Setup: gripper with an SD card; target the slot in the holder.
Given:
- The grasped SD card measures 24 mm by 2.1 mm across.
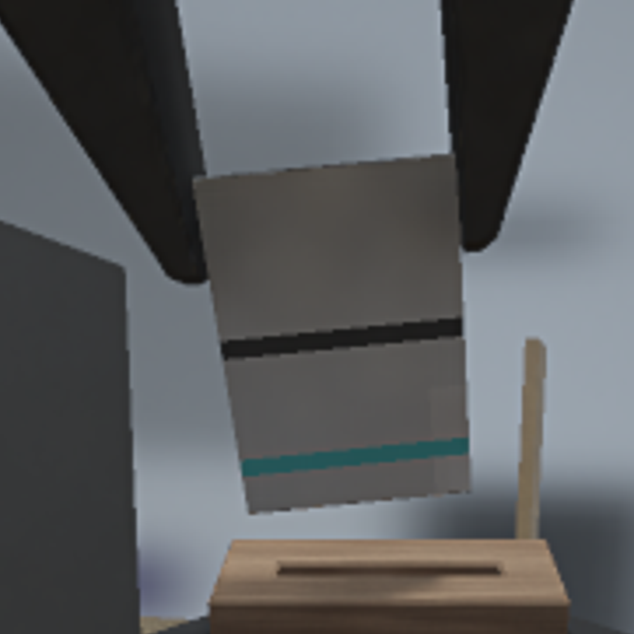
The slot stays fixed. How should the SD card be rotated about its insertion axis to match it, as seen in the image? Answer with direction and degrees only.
clockwise 3.8 degrees
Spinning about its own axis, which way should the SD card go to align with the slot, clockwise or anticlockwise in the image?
It should go clockwise.
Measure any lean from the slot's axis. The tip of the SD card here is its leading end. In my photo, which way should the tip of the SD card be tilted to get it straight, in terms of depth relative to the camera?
Away from the camera
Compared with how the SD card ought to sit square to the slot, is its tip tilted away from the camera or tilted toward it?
Toward it
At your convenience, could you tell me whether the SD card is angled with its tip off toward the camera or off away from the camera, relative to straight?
Toward
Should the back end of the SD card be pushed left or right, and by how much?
Right, 4.9°
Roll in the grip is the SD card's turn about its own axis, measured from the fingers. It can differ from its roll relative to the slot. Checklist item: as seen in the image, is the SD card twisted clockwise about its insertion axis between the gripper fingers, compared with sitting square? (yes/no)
No
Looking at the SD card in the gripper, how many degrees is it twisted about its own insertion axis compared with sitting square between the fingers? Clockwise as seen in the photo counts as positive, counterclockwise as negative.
-4.0°
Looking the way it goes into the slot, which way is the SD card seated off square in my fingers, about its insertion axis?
Counterclockwise
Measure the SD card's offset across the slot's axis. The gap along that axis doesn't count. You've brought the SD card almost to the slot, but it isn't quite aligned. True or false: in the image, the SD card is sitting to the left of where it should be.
True
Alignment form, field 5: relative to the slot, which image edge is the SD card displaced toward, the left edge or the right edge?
Left edge
